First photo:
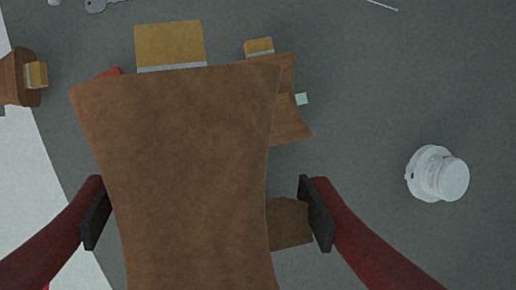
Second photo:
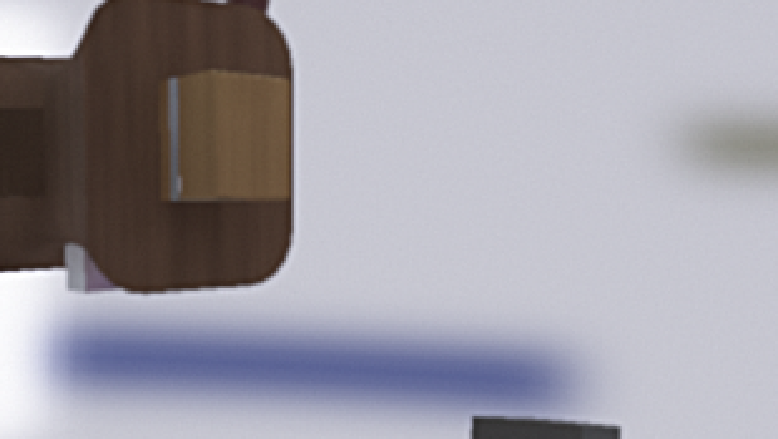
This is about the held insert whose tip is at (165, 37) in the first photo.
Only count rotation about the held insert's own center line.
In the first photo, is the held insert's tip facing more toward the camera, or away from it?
Away
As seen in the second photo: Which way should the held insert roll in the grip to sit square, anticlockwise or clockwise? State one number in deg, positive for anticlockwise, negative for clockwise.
-9
